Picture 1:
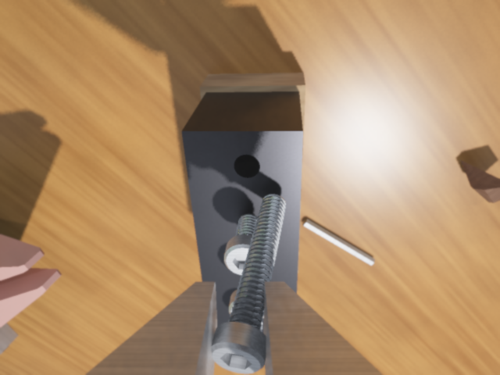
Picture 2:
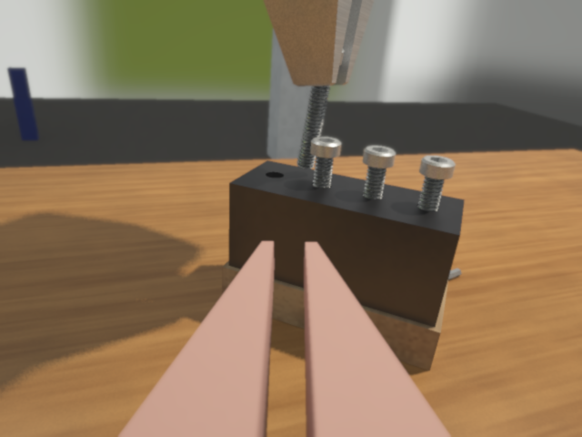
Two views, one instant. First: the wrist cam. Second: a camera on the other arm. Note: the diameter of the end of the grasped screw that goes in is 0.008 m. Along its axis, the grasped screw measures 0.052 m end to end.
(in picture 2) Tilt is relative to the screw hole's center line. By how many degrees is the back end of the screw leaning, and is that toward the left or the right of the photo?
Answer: 5°, toward the right.
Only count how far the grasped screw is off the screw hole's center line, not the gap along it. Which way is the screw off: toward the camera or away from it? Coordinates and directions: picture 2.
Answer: Away from the camera, 4.1 mm.
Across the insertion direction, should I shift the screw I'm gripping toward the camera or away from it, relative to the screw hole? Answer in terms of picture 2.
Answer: I should shift it toward the camera.
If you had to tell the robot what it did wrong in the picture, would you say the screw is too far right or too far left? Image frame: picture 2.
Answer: I'd say it's too far right.
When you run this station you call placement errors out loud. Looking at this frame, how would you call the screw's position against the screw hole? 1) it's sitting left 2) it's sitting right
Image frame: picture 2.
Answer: 2
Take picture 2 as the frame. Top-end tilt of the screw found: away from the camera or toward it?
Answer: The top end is tilted 10° toward the camera.
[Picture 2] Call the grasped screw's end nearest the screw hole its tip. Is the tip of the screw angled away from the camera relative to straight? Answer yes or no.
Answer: yes
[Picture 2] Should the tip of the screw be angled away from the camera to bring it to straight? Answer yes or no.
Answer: no
